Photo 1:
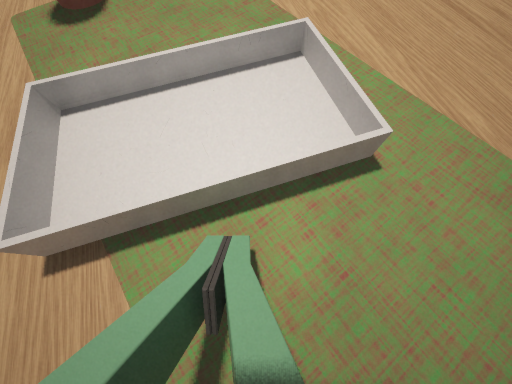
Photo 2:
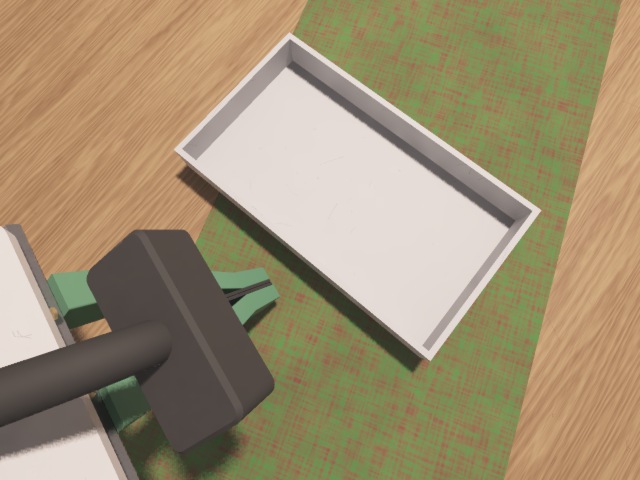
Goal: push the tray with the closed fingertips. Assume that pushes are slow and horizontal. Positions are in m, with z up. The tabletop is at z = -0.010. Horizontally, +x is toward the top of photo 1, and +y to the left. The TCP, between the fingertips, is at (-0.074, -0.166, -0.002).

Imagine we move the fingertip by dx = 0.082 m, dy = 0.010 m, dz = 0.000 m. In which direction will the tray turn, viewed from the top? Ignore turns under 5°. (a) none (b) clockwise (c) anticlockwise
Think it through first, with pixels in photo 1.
The push goes from (229, 251) to (221, 132).
In photo 1, it goes mostly up.
The center of mass is at (198, 124).
The push's line passes right of the center of mass.
Pushing up, right of the center of mass, turns it counterclockwise.
Answer: c
